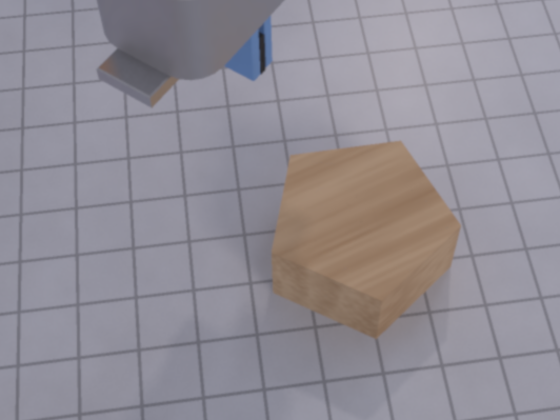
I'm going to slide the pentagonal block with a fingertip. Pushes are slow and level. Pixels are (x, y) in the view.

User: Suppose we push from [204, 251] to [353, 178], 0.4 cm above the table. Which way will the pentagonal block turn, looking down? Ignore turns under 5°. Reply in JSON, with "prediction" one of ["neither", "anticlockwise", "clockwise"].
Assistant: {"prediction": "clockwise"}

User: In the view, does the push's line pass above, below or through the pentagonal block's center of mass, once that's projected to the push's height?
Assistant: Above it

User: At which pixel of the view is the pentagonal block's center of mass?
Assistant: [359, 234]

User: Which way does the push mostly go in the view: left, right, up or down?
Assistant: right
